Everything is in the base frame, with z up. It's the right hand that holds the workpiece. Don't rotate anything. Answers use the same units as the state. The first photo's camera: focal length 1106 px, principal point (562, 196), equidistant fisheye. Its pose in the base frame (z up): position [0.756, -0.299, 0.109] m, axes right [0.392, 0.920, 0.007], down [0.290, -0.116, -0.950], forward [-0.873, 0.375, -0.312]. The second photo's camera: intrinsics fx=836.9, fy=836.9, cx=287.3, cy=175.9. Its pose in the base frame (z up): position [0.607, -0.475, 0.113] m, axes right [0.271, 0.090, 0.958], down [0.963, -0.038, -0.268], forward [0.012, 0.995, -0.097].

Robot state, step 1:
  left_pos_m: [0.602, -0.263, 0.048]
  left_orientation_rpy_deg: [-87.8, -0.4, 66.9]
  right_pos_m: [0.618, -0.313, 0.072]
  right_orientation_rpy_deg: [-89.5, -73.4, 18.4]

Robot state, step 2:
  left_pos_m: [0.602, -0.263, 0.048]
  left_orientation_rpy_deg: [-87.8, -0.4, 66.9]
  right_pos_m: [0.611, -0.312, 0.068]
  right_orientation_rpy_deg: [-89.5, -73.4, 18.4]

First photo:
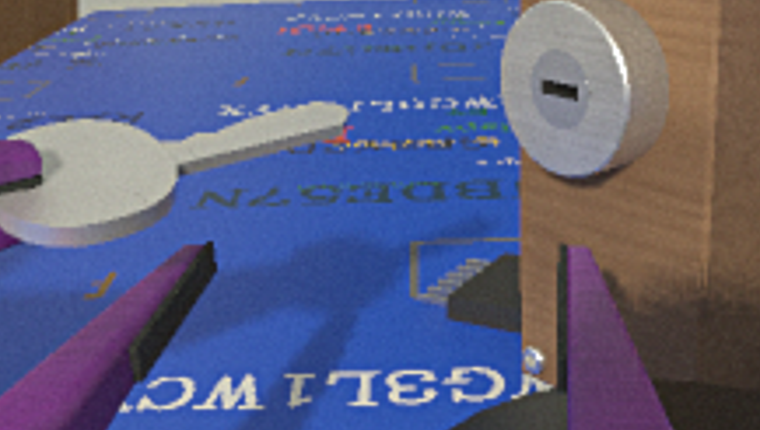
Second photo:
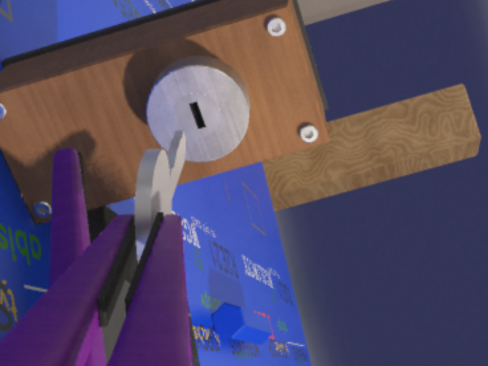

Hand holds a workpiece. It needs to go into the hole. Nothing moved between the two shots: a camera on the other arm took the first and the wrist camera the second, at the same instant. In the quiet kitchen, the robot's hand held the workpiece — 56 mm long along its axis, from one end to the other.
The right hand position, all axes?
[0.611, -0.312, 0.068]

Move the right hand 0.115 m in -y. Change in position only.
[0.000, -0.115, 0.000]

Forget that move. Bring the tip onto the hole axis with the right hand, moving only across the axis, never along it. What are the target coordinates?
[0.618, -0.309, 0.067]
